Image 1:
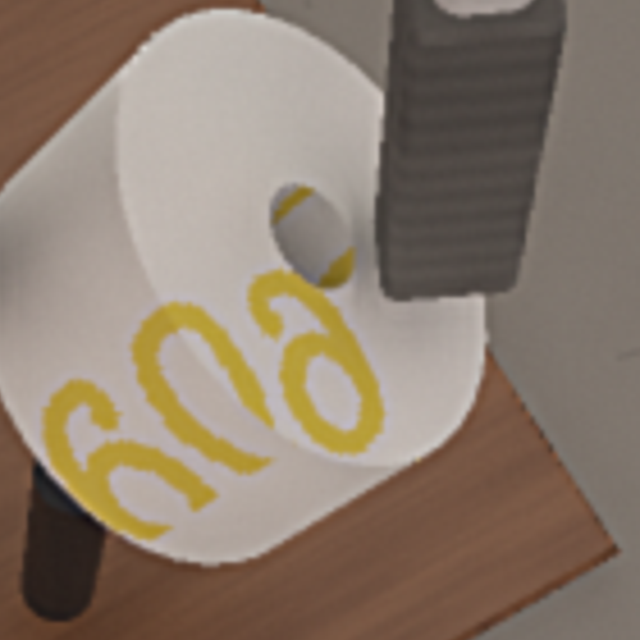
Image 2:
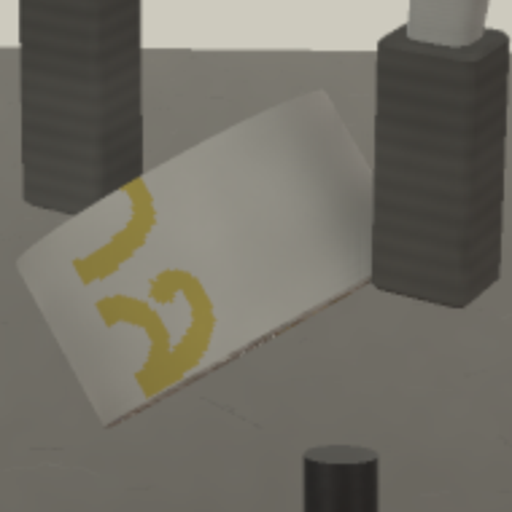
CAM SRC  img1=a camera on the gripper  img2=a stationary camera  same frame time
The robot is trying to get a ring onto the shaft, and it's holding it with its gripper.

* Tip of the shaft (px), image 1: [76, 472]
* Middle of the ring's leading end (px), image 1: [159, 356]
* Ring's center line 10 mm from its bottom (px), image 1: [248, 286]
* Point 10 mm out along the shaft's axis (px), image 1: [85, 414]
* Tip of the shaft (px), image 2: [340, 454]
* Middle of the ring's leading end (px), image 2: [262, 341]
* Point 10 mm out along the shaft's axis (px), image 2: [340, 342]
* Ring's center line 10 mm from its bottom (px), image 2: [206, 242]
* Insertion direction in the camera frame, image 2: [0.01, 1.00, 0.04]
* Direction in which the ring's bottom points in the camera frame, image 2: [0.49, 0.86, -0.18]
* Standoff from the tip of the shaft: 10.3 mm
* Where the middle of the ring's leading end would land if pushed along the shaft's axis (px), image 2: [263, 457]
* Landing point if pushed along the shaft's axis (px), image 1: [144, 419]
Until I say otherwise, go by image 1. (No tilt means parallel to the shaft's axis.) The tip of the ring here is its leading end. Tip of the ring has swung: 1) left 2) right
1
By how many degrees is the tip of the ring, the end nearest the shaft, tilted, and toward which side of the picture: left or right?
29° to the left
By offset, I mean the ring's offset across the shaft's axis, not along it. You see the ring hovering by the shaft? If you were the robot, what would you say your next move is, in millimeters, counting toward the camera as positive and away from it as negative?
+5.3 mm
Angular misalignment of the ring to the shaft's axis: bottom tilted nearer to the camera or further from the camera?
Nearer
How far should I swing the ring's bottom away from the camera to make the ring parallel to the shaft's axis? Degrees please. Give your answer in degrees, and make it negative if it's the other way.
12
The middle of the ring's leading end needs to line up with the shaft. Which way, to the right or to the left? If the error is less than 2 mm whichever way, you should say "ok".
Left
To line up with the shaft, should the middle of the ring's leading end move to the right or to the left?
Left
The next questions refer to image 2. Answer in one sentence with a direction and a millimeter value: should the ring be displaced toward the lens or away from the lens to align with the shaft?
It should be displaced 1.1 mm away from the lens.
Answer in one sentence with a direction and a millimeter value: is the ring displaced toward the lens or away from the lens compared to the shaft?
It is displaced 1.1 mm toward the lens.
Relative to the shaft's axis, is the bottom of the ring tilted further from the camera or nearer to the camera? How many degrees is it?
Nearer, 12°
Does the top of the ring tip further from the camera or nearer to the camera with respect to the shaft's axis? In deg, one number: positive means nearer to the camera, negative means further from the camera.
-12
